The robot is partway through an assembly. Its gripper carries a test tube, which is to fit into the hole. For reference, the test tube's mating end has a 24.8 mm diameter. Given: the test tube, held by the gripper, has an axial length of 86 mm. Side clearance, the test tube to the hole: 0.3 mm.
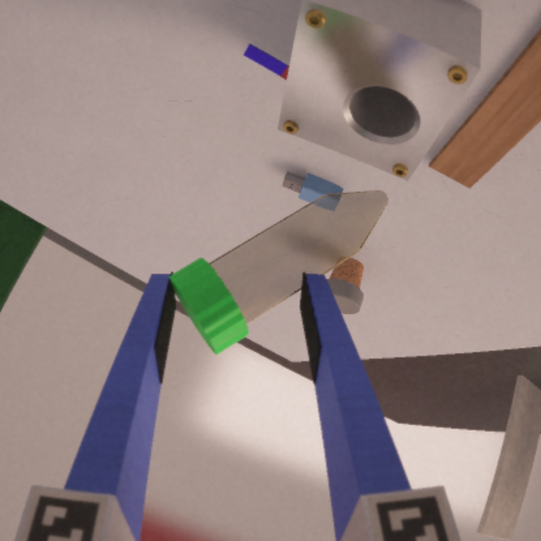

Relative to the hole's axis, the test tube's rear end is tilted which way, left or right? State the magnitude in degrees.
left, 34.2°

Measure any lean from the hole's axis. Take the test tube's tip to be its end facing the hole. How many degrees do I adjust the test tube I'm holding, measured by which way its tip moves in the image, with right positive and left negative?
-34.2°

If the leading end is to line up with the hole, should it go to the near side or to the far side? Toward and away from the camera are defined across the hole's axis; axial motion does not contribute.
near side

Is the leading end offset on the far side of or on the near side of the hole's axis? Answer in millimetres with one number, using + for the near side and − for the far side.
-26.0
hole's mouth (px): (381, 116)
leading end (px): (383, 197)
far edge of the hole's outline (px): (375, 138)
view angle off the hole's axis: 43.7°
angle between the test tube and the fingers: 63.5°
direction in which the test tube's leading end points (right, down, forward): [0.83, -0.52, 0.20]
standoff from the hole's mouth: 16.7 mm
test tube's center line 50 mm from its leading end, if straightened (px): (348, 311)
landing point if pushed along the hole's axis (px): (391, 166)
